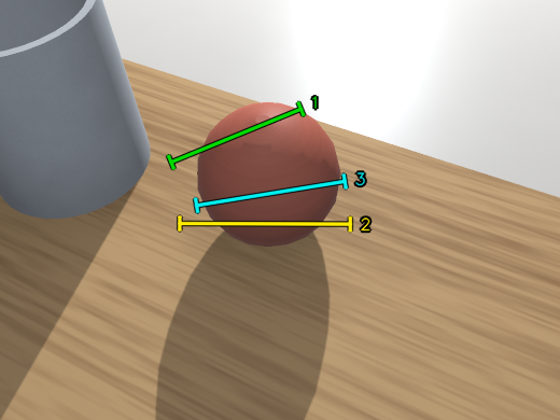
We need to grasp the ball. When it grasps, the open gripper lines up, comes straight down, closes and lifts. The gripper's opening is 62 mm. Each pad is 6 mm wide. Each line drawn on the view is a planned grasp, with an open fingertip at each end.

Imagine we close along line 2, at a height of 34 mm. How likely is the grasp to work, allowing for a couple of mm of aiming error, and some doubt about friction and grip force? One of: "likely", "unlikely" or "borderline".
unlikely
